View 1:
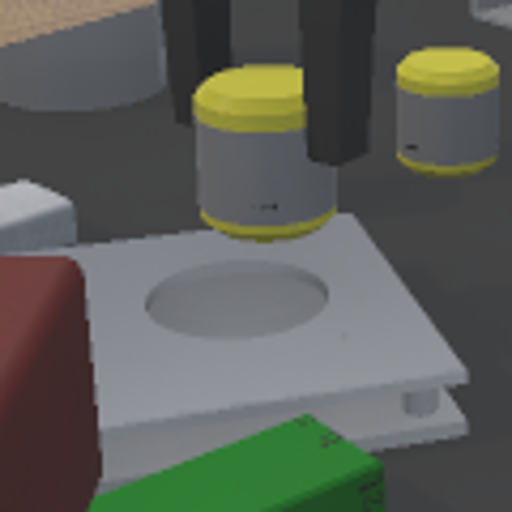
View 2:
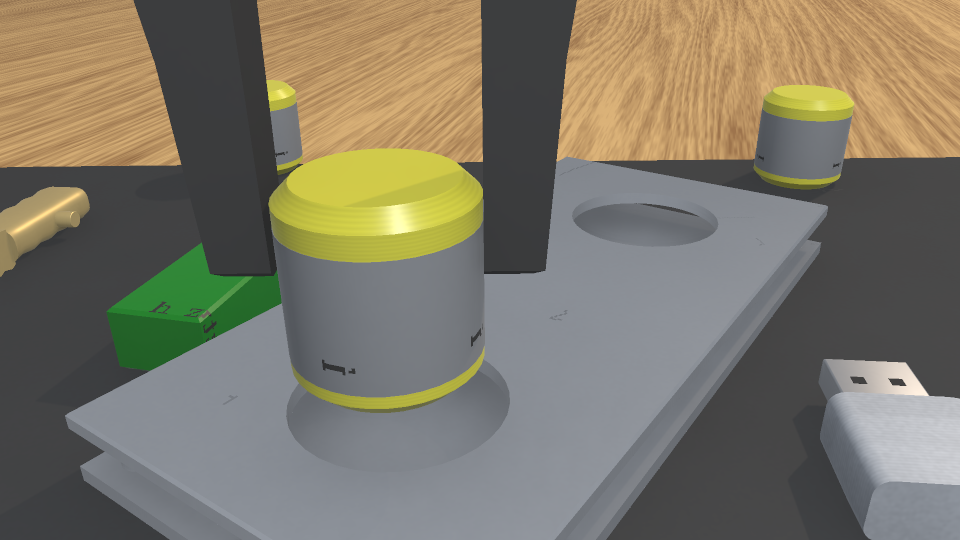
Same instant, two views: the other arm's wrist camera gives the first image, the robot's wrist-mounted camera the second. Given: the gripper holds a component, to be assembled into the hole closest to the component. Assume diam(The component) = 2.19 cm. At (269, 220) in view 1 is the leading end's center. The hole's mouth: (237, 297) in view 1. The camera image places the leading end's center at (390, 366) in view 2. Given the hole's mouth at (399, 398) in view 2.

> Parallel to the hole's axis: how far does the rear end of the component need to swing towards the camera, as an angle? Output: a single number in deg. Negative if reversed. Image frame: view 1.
0.5
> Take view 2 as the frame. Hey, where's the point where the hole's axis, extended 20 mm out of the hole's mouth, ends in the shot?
(389, 259)
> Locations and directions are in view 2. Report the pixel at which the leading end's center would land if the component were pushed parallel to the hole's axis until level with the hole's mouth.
(395, 438)
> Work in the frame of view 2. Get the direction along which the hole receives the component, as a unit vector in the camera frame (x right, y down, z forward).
[0.01, 0.90, 0.43]
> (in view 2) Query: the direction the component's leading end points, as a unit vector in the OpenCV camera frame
[0.01, 0.90, 0.44]
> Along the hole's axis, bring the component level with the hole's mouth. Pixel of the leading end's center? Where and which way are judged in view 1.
(272, 279)
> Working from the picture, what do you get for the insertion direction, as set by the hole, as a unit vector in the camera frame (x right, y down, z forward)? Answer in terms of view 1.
[0.00, 0.93, 0.36]
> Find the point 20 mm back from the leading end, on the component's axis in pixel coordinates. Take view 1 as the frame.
(265, 101)
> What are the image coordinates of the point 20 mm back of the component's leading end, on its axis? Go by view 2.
(378, 204)
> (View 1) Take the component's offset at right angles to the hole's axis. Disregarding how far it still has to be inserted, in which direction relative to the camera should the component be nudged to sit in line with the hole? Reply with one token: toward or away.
toward
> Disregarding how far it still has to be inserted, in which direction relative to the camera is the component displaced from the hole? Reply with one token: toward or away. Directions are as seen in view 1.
away
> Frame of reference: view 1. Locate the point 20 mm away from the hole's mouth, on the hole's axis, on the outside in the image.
(231, 179)
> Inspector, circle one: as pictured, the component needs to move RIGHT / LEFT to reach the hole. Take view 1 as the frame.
Left
